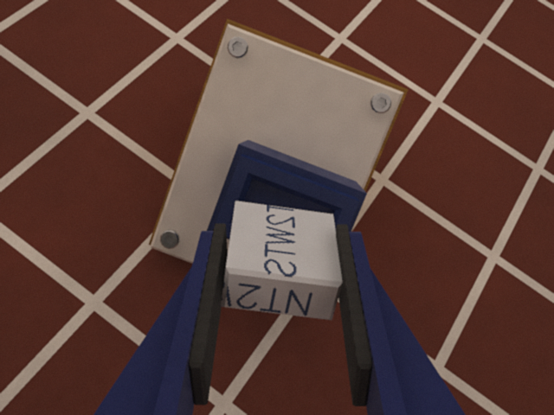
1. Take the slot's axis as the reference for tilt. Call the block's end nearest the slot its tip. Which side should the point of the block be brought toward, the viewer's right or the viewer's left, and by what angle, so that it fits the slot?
The viewer's right, 2°
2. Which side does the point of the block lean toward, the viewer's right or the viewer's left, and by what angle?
The viewer's left, 2°
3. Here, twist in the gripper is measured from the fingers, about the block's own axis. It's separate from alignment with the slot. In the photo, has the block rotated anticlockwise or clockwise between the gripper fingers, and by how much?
It has rotated 9° clockwise between the fingers.
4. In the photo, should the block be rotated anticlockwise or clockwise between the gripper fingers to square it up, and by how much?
It should be rotated 9° anticlockwise between the fingers.
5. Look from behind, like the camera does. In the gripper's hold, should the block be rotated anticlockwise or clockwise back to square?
It should be rotated anticlockwise by 9 degrees.
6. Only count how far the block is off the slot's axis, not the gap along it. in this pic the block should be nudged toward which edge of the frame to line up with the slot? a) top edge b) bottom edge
b
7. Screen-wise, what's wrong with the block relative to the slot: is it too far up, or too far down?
It's too far up on the screen.
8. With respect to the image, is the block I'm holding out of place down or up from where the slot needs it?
up
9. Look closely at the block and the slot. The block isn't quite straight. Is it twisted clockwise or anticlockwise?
anticlockwise
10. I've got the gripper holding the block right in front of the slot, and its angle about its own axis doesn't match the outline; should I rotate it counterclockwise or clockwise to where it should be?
Rotate it 11° clockwise.
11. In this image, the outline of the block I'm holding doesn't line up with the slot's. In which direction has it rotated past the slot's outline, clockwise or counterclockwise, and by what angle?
Counterclockwise, 11°.
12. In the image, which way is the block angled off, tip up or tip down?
Tip up
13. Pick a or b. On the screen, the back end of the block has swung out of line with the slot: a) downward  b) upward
a
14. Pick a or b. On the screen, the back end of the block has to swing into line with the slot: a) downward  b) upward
b
